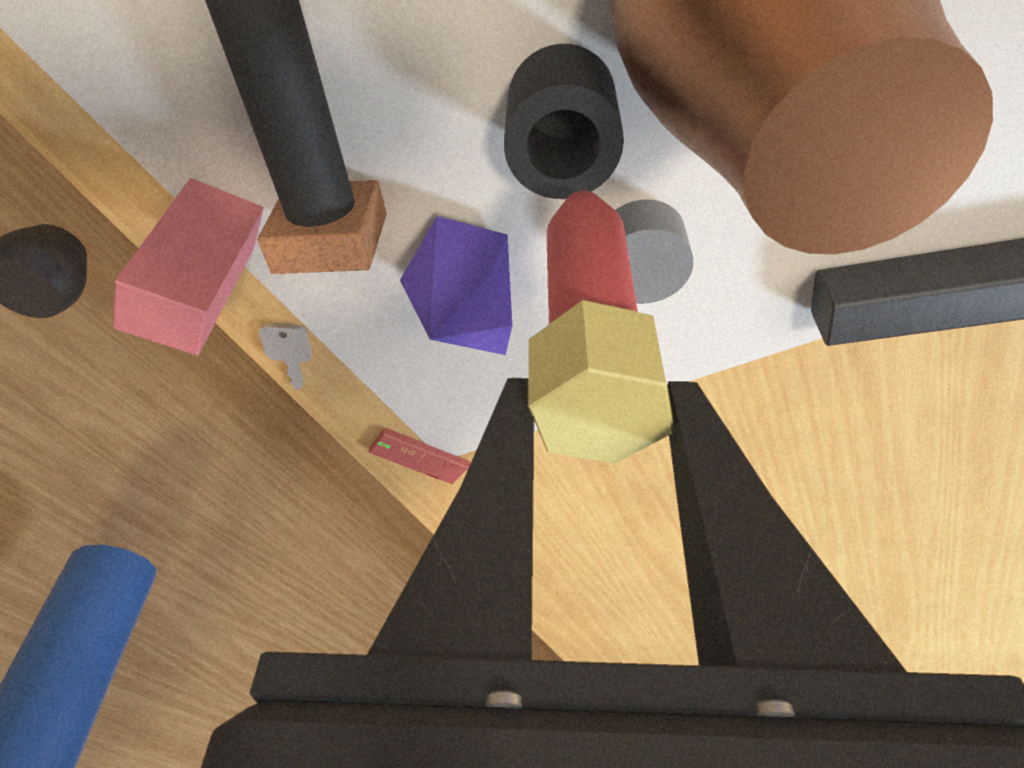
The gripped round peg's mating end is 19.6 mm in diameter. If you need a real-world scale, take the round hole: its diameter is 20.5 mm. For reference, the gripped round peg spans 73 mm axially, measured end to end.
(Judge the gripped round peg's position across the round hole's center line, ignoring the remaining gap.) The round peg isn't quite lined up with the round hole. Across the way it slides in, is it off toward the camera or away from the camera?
away

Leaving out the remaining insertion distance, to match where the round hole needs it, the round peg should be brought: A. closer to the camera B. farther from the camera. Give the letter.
A

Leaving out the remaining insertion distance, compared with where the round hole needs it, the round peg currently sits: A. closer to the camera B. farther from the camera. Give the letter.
B

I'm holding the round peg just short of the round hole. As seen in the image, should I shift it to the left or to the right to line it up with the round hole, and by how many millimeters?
To the left, 4.1 mm

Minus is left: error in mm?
4.1 mm

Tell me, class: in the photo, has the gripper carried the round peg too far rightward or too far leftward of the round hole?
It has carried it too far rightward.
